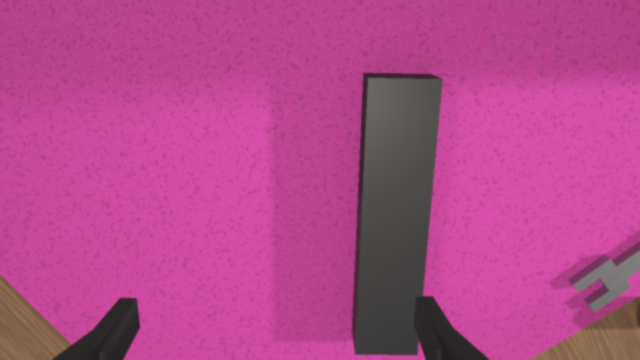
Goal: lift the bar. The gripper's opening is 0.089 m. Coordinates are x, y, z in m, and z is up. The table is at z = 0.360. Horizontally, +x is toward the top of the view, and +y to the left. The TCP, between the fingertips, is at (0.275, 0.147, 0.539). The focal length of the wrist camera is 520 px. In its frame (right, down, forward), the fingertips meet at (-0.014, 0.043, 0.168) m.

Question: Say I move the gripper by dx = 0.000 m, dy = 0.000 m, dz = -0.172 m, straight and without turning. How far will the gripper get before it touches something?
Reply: About 0.152 m

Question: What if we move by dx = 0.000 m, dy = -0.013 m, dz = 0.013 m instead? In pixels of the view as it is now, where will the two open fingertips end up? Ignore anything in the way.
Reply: (169, 335) and (464, 333)

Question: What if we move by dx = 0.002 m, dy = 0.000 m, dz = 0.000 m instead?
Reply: (138, 308) and (414, 306)

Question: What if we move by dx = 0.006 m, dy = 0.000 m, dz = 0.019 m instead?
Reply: (116, 329) and (428, 327)

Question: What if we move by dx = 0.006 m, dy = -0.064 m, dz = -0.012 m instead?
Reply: (336, 276) and (592, 274)

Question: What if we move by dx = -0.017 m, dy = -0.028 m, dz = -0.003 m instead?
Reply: (230, 351) and (491, 349)

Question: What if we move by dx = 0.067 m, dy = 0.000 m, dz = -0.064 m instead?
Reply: (170, 77) and (392, 78)

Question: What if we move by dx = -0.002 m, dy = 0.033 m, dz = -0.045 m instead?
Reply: (90, 257) and (311, 256)
